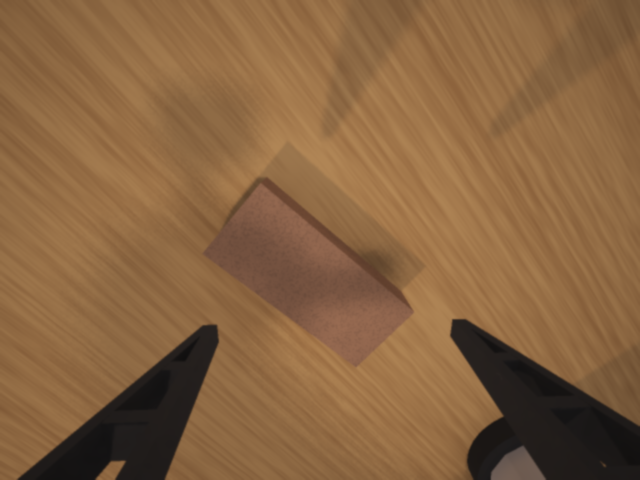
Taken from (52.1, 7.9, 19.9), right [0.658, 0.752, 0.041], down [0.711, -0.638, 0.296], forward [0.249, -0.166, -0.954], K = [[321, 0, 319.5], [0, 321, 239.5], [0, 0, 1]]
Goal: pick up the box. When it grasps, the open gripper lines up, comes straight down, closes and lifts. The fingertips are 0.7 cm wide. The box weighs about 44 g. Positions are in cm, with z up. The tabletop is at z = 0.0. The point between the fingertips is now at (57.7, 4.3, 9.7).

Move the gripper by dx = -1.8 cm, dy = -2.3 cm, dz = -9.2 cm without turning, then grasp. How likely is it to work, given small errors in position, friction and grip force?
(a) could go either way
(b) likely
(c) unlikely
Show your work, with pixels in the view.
Open fingertips: (209, 253) and (343, 251)
Their height above the table: 0.6 cm
Way in: a finger hits the box at (356, 269).
Answer: c
